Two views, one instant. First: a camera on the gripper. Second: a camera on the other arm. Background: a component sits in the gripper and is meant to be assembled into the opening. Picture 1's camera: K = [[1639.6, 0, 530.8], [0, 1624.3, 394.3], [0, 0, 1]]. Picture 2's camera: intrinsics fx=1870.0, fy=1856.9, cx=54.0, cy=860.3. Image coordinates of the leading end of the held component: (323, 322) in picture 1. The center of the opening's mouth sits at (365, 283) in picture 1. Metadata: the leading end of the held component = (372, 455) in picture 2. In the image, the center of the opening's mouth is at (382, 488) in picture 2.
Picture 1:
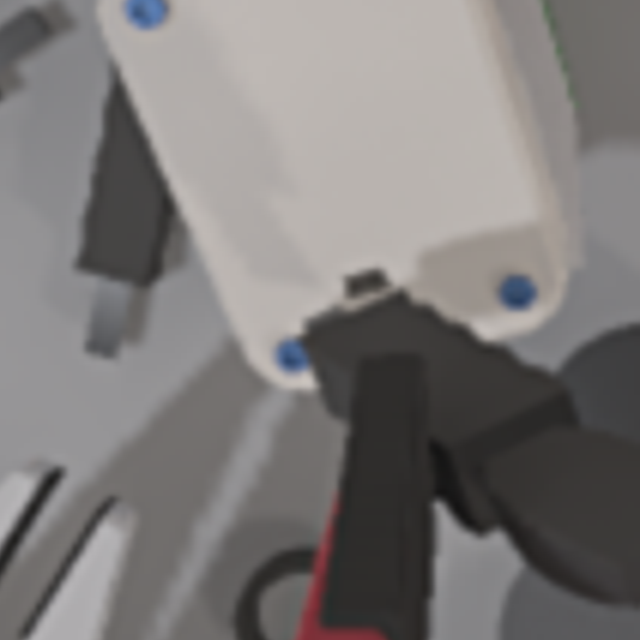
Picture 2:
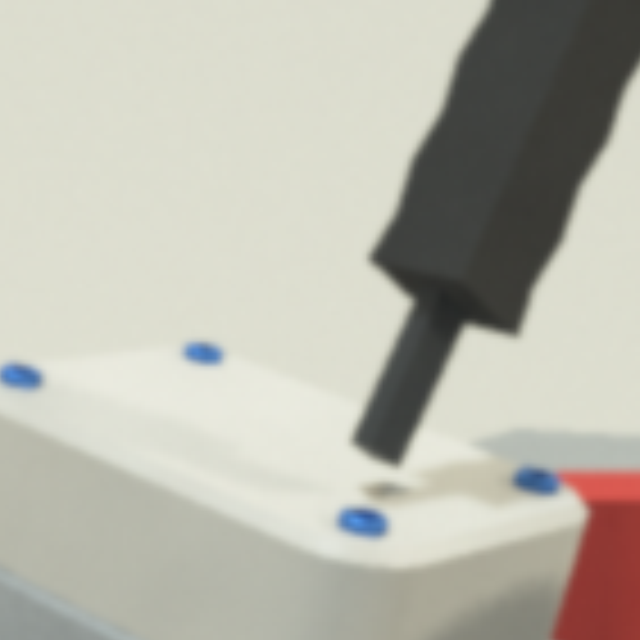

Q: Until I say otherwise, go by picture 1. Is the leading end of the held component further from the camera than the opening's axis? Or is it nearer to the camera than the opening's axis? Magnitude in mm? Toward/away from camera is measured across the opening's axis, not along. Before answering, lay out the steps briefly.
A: Picture 1: tip at (323, 322), opening at (365, 283)
Picture 2: tip at (372, 455), opening at (382, 488)
Let g be the gap along the axis, d the offset away from picture 1's camera, and s the offset to the right in picture 1
s ≈ -3.2 mm
In picture 1 it looks 4.9 mm out along the axis: 0.42 g + 0.91 d + 0.02 s = 4.9
In picture 2 it looks 2.4 mm out along the axis: 0.96 g - 0.26 d + 0.12 s = 2.4
Solving: g = 3.9 mm, d = 3.7 mm
Answer: 3.7 mm further

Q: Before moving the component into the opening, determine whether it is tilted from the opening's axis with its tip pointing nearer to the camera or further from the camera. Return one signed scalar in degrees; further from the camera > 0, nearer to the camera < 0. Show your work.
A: Tip at (323, 322)
50 mm back along its center line: (520, 459)
If it were straight, that would be at (248, 601)
The difference has a component of 160.6 px nearer to the camera
At about 10.99 px/mm, that's 160.6 / 10.99 = 14.6 mm
Its back end leans asin(14.6 / 50) = 17° that way, so its tip points further from the camera
Answer: 17

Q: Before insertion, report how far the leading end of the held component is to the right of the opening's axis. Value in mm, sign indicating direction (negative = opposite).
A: -3.2

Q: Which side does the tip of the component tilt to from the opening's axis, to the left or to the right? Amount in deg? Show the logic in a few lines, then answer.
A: Tip at (323, 322)
50 mm back along its center line: (520, 459)
If it were straight, that would be at (248, 601)
The difference has a component of 227.7 px to the right
At about 13.13 px/mm, that's 227.7 / 13.13 = 17.3 mm
Its back end leans asin(17.3 / 50) = 20° that way, so its tip points to the left
Answer: 20° left

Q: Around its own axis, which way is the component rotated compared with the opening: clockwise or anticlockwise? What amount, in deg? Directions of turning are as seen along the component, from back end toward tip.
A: Can't tell exactly from this view: probably between 12° clockwise and 20° anticlockwise. I'd look again from closer, or from another side.

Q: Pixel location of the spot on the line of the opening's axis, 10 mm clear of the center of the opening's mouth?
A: (356, 324)

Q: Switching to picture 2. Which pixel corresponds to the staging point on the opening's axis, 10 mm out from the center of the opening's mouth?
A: (410, 371)

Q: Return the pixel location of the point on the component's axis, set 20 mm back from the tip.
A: (479, 220)

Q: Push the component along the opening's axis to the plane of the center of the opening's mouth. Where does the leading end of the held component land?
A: (361, 501)

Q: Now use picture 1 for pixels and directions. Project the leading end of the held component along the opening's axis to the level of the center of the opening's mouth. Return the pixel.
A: (328, 306)

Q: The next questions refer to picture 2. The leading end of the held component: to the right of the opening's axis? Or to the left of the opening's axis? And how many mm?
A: 1.4 mm left

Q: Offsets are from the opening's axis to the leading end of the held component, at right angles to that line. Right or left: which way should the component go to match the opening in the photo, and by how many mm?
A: Right, 1.4 mm
